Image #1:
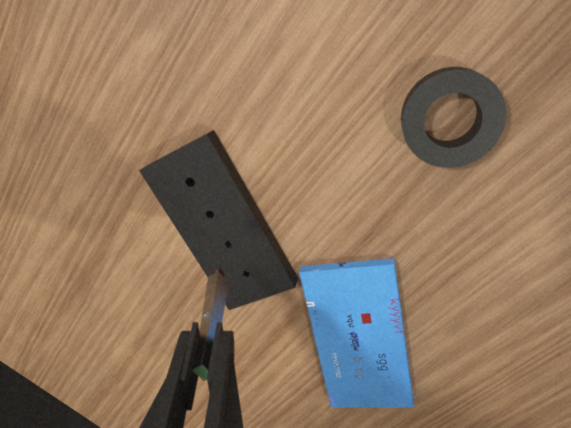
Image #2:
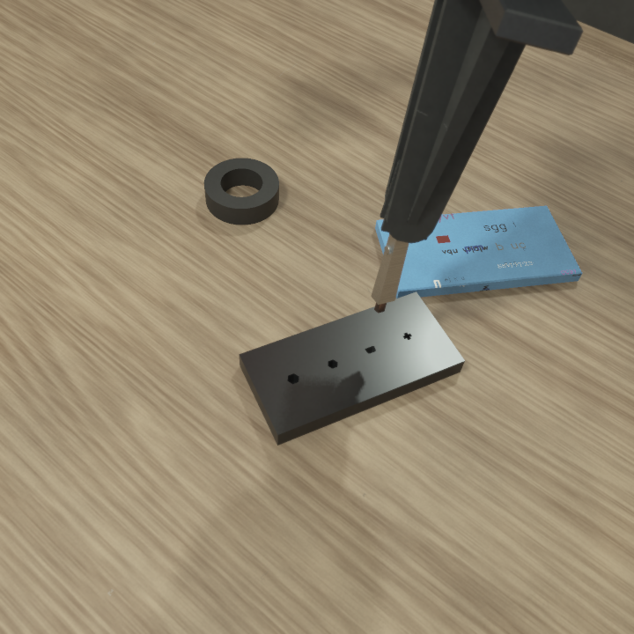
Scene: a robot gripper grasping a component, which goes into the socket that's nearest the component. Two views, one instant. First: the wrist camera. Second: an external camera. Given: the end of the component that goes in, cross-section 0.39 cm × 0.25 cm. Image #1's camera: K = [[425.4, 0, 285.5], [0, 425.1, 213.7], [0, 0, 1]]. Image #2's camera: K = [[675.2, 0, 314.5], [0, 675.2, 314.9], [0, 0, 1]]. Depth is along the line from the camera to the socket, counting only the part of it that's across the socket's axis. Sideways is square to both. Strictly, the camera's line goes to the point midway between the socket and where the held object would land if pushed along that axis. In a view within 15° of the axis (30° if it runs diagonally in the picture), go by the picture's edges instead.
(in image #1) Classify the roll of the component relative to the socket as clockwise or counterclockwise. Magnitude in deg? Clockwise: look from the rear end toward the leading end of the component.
Hard to tell from this view: somewhere between 13° clockwise and 16° counterclockwise. A closer look or another angle would help.

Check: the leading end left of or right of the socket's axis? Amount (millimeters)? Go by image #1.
right, 3.4 mm

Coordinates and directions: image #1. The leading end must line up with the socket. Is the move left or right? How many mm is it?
left, 3.4 mm

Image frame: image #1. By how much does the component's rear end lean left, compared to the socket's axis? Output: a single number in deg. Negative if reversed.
-14

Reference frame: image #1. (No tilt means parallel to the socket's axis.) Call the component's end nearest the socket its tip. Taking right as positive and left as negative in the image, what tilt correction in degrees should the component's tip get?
14°

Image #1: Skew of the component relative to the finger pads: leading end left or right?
left

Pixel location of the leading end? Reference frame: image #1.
(219, 271)

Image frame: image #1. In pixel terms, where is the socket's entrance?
(228, 244)

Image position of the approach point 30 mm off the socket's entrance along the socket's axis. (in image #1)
(205, 279)

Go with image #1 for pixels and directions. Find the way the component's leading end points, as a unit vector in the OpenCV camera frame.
[-0.03, -0.49, 0.87]

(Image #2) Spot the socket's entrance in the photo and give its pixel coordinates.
(370, 349)

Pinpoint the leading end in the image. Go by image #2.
(379, 310)

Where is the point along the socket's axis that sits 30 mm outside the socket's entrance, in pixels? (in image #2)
(380, 304)

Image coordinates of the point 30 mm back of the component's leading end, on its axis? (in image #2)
(397, 246)

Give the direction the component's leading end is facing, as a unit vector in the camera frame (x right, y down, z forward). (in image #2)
[-0.15, 0.76, 0.63]

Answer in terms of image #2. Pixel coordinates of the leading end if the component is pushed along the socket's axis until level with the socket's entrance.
(372, 343)

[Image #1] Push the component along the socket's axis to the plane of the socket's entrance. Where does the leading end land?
(235, 247)
